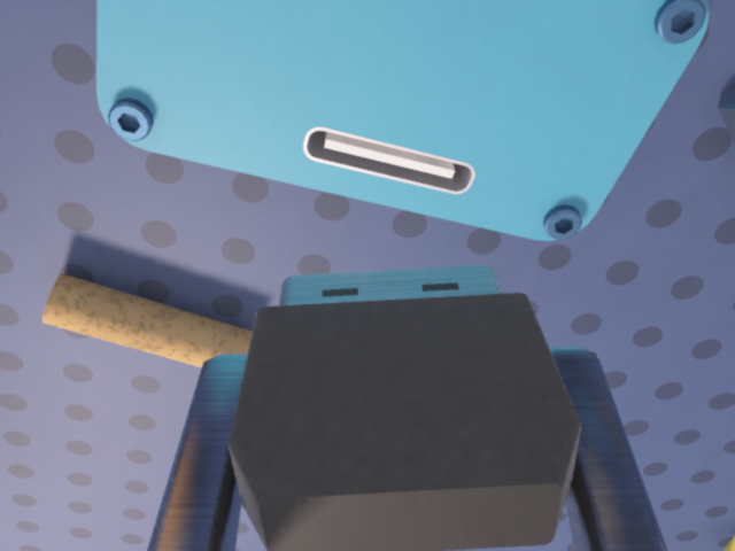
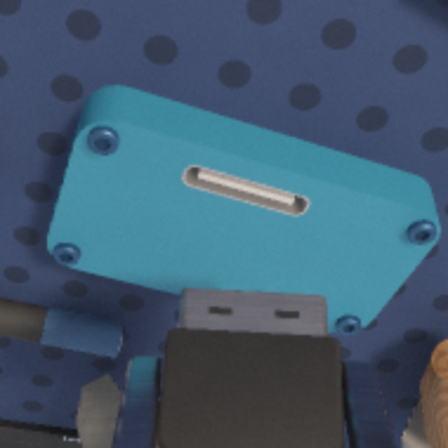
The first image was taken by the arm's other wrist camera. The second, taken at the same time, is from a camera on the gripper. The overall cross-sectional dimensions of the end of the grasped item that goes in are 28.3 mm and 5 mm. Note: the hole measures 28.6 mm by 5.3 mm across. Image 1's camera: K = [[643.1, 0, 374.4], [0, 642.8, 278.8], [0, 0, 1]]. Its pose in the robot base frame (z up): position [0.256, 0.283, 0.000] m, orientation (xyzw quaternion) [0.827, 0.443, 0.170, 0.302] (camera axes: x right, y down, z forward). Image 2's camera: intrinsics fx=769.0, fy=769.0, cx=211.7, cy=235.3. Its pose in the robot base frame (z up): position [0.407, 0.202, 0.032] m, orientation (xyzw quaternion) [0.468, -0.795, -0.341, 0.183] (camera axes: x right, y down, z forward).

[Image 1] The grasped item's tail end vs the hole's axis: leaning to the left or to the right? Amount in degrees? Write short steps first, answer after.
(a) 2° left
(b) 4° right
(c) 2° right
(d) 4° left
Leading end at (389, 285)
30 mm back along its center line: (405, 459)
If it were straight, that would be at (398, 487)
The difference has a component of 8.4 px to the right
At about 10.48 px/mm, that's 8.4 / 10.48 = 0.8 mm
Its tail end leans asin(0.8 / 30) = 2° that way, so its leading end points to the left
=> c
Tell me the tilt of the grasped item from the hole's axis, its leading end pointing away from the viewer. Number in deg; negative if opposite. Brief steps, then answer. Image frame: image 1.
Leading end at (389, 285)
30 mm back along its center line: (405, 459)
If it were straight, that would be at (398, 487)
The difference has a component of 24.6 px toward the viewer
At about 5.89 px/mm, that's 24.6 / 5.89 = 4.2 mm
Its tail end leans asin(4.2 / 30) = 8° that way, so its leading end points away from the viewer
=> 8
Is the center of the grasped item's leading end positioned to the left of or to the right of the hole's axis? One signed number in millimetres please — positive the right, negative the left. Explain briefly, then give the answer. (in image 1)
Leading end at (389, 285), hole at (390, 161)
Gap along the axis ≈ 31.1 mm
Pushed straight in, it lands at (383, 164)
Its miss has a component of 7.3 px to the left
Scale that way ≈ 5.91 px/mm
Offset = 7.3 / 5.91 = 1.2 mm
=> -1.2
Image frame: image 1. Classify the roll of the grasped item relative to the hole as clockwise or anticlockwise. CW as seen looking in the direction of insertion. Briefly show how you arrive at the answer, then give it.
Across its leading end, its midline runs from (282, 291) to (495, 279)
Matched to the hole, that would run from (284, 262) to (488, 307)
So it's rolled about 18° anticlockwise
=> Anticlockwise
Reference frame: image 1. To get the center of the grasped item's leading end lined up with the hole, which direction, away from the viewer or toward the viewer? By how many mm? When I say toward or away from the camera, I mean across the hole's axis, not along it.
Toward, 0.5 mm
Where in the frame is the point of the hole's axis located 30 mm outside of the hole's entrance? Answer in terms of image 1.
(397, 276)
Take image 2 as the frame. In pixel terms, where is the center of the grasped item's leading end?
(253, 297)
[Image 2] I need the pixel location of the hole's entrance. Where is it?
(246, 191)
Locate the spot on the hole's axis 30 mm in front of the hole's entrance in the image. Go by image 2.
(247, 294)
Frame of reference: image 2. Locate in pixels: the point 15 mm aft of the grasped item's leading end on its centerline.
(251, 367)
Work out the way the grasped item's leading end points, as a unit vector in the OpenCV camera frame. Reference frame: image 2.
[0.06, -0.80, 0.59]
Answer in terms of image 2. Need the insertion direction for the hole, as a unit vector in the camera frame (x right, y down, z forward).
[0.03, -0.71, 0.70]
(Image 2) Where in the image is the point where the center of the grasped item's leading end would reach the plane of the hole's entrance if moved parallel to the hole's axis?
(252, 189)
